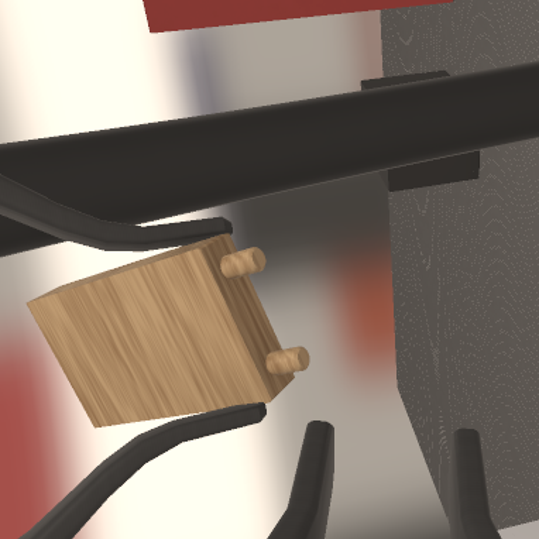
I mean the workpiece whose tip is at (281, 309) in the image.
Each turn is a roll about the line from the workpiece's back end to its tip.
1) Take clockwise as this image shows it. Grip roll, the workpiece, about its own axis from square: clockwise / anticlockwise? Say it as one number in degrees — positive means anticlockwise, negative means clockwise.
19
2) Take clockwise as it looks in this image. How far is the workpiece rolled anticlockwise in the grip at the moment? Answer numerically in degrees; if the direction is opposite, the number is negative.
19
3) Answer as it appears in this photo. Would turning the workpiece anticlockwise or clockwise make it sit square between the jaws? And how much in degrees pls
19 deg clockwise
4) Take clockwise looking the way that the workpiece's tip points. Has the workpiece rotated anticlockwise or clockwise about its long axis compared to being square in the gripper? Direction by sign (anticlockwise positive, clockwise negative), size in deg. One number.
-19
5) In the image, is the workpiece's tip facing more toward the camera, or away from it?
Toward
